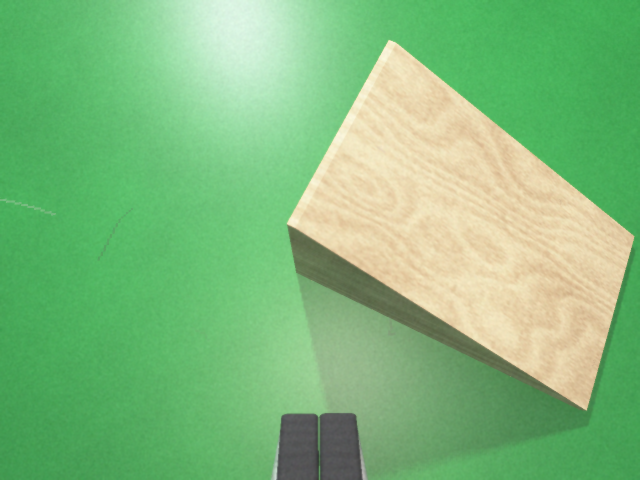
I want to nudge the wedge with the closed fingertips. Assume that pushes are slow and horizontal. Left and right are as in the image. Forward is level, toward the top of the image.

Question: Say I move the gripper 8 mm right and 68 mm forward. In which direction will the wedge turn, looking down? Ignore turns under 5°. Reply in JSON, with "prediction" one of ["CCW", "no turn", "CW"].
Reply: {"prediction": "CW"}

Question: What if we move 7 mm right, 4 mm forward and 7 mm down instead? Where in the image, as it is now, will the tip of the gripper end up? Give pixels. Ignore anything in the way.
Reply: (344, 415)

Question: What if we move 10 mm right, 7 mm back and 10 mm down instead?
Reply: (357, 463)

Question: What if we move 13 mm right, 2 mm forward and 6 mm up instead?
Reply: (375, 429)

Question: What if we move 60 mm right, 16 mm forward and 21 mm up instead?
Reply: (612, 361)

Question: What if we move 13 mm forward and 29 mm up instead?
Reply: (319, 374)

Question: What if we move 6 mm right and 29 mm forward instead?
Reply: (344, 312)
